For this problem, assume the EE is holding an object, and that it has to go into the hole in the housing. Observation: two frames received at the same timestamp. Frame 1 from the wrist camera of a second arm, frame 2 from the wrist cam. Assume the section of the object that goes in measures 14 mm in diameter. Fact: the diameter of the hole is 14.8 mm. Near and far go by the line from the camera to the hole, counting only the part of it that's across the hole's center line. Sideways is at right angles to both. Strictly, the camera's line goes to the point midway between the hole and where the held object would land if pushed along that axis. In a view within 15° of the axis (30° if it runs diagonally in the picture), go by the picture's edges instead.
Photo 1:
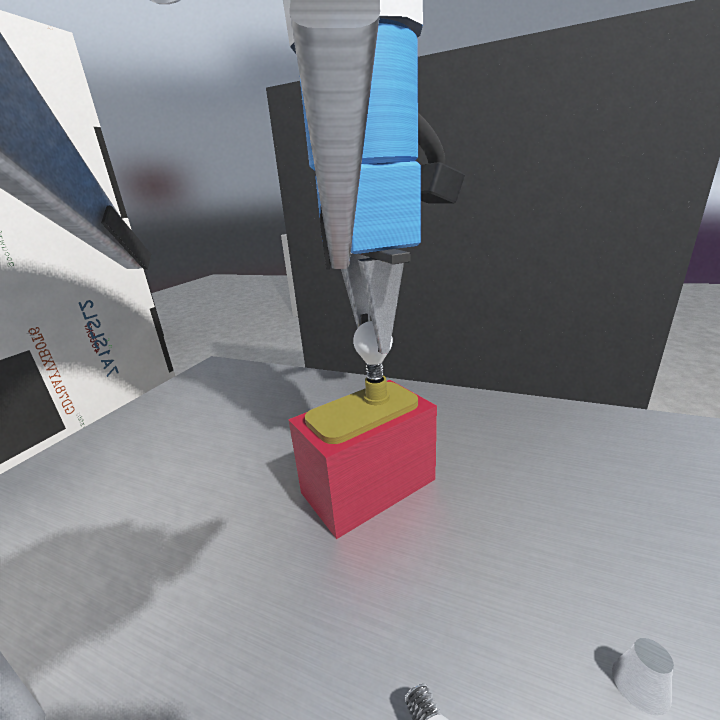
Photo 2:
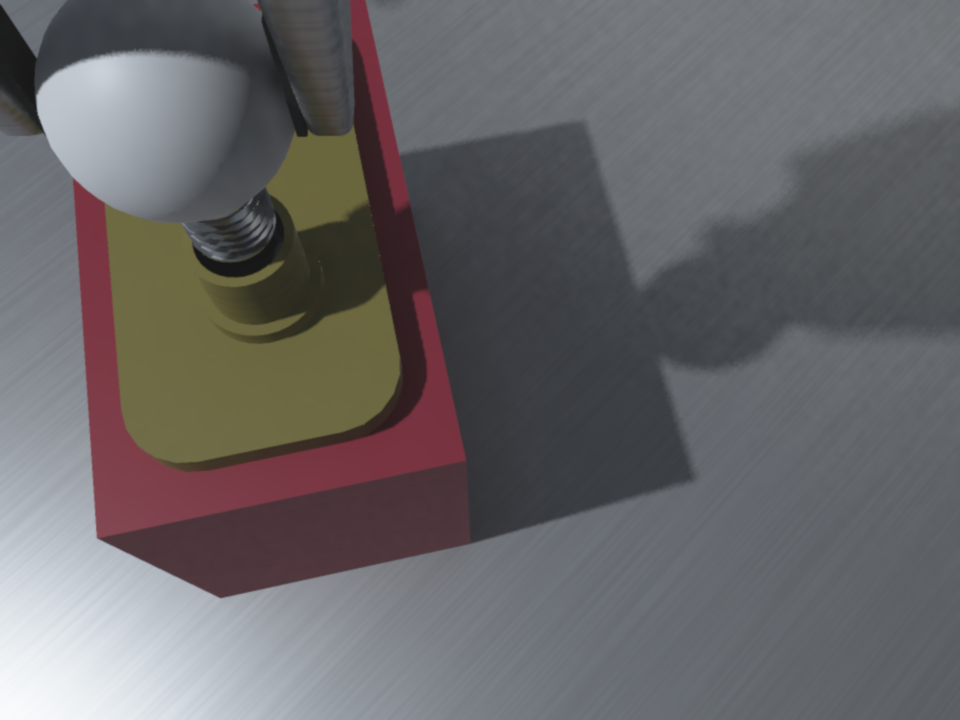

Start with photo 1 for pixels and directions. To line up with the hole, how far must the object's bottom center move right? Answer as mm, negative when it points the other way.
+0.3
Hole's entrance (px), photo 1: x=375, y=379
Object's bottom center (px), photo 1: x=374, y=376
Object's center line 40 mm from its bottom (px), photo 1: x=372, y=331
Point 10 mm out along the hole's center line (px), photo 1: x=374, y=368
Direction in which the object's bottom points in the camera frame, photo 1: [0.07, 0.91, 0.41]
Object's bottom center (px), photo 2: x=233, y=225
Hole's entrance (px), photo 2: x=238, y=236
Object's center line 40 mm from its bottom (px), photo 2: x=151, y=56
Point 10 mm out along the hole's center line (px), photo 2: x=222, y=204
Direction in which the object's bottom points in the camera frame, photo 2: [0.00, 0.37, 0.93]
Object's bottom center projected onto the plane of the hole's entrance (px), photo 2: x=238, y=234
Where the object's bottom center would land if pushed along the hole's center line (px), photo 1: x=375, y=379
